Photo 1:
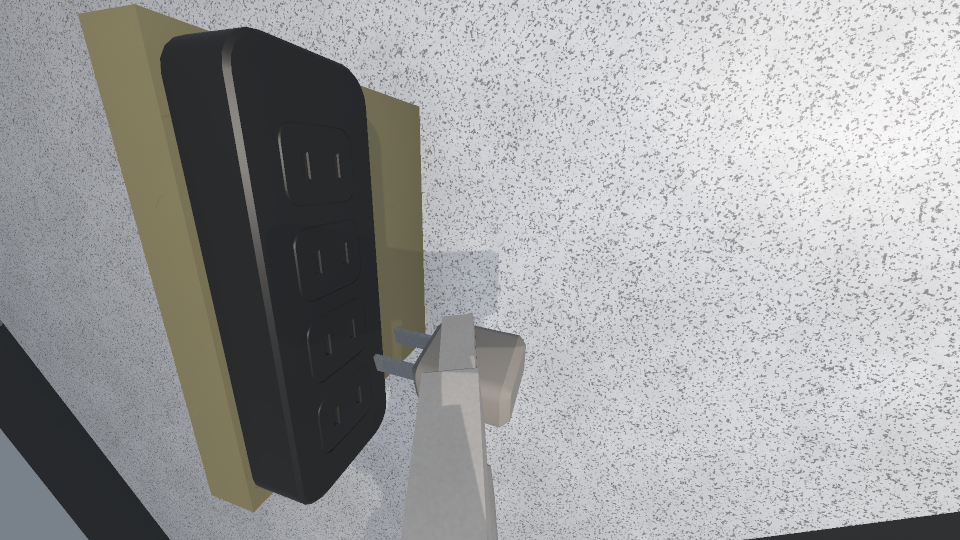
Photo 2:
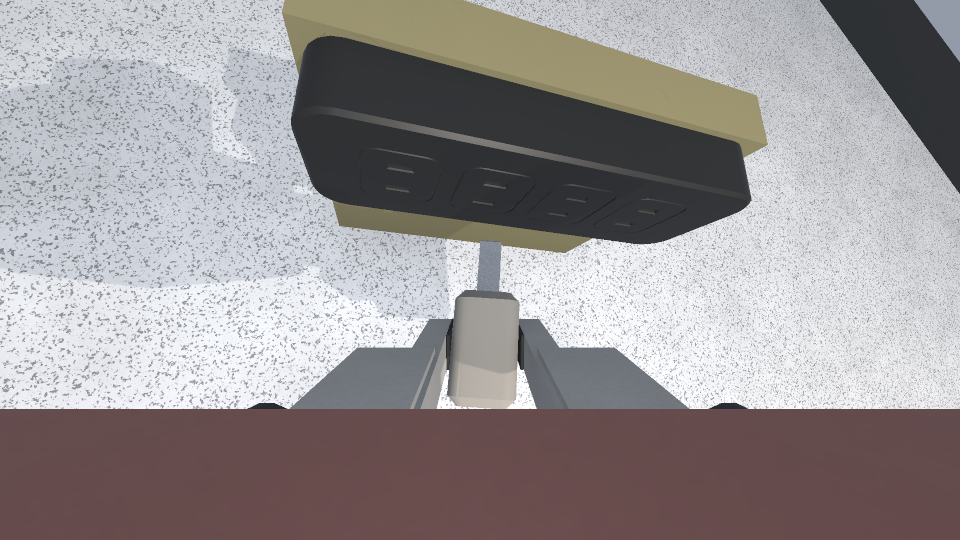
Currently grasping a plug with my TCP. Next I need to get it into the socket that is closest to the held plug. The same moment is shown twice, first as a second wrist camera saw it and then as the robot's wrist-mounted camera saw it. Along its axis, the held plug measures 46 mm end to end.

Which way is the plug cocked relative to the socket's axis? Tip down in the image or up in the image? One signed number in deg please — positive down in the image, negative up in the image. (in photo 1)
-2
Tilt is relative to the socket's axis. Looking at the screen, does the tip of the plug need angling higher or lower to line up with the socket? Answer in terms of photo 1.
Lower
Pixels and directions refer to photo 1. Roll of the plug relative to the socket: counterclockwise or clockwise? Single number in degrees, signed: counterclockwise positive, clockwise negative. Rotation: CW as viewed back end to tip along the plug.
17
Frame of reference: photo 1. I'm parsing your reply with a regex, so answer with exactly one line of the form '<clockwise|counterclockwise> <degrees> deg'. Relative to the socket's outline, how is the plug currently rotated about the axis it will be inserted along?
counterclockwise 17 deg
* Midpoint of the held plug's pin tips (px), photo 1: (386, 347)
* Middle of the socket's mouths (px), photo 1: (340, 337)
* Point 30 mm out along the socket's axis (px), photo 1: (416, 352)
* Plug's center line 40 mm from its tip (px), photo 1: (500, 376)
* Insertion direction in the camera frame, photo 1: [-0.95, -0.11, 0.28]
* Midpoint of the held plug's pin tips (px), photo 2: (490, 248)
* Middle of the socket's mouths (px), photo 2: (489, 194)
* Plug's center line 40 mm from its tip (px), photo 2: (482, 382)
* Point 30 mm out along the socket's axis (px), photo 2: (488, 282)
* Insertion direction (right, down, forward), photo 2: [0.02, -0.97, 0.25]
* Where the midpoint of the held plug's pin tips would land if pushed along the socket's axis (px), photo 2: (491, 193)
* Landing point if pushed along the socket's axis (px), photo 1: (339, 338)
